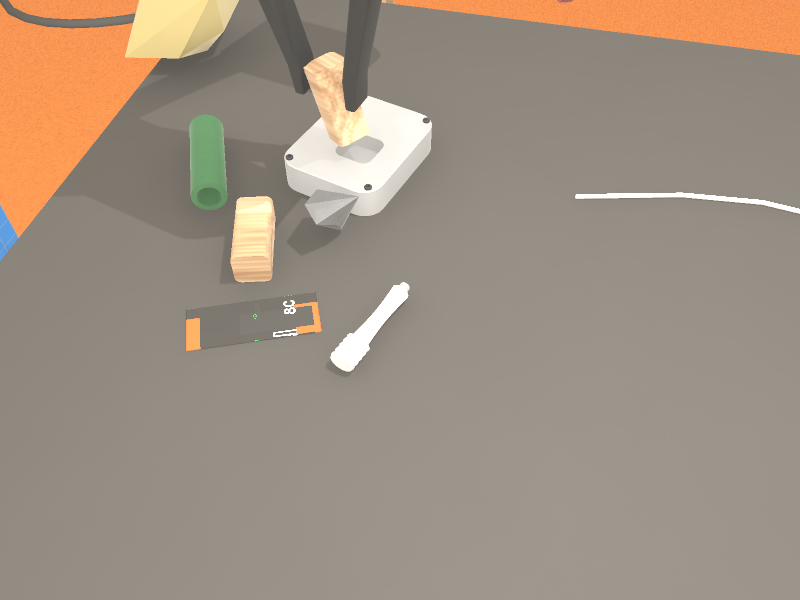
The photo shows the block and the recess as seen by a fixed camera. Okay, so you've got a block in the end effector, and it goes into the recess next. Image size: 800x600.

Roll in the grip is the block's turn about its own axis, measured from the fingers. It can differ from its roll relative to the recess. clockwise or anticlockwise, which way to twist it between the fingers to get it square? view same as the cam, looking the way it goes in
anticlockwise
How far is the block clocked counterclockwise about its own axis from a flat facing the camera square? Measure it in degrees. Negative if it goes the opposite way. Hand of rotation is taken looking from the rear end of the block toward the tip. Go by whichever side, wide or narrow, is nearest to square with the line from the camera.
18
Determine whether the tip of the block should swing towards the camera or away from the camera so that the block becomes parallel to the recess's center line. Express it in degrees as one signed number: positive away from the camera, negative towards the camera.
10
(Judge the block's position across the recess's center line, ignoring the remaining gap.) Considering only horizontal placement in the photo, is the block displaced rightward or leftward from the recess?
It's displaced leftward.
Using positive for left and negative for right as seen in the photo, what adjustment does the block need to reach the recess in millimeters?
-5 mm
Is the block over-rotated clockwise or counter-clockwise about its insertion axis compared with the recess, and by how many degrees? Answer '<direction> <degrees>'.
clockwise 30
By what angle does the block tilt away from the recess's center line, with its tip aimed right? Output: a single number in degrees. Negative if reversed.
15
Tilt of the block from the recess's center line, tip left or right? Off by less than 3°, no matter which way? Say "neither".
Right
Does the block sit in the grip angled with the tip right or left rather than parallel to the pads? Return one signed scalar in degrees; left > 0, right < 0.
-18
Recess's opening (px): [359, 147]
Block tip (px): [349, 134]
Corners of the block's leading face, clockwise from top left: [327, 137], [356, 122], [371, 132], [342, 148]
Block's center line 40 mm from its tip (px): [325, 67]
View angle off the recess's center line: 51°
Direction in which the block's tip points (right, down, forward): [0.27, 0.72, 0.64]
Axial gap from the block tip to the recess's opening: 10 mm
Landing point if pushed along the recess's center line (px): [350, 149]
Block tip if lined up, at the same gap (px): [359, 133]
